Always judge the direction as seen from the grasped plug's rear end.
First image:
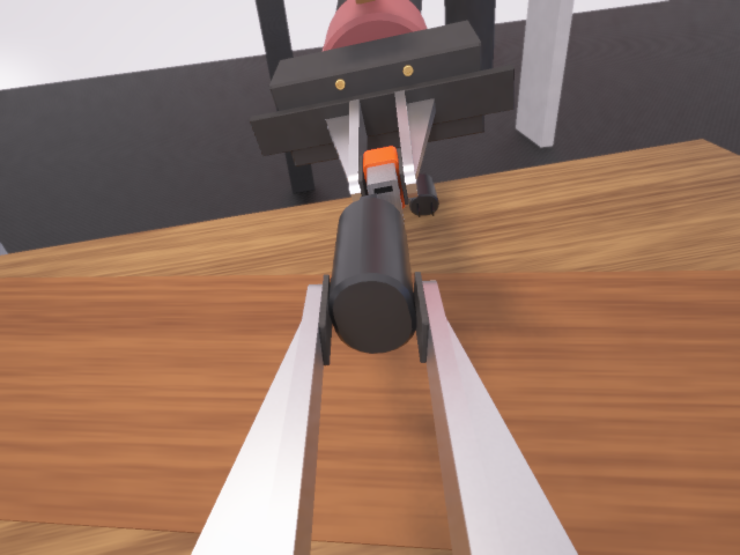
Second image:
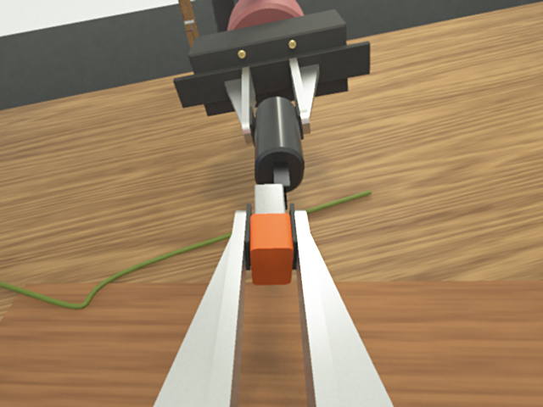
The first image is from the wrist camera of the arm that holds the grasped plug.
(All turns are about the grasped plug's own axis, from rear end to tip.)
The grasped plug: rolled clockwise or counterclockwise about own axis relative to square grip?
Counterclockwise
